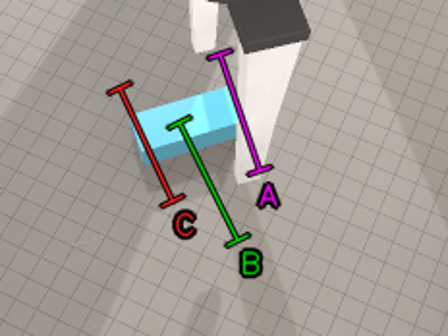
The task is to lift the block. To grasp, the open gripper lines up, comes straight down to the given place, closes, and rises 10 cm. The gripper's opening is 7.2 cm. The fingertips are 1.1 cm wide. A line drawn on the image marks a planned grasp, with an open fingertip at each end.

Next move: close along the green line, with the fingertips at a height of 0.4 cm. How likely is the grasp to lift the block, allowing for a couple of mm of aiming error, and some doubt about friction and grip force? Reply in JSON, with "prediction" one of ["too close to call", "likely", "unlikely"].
{"prediction": "unlikely"}
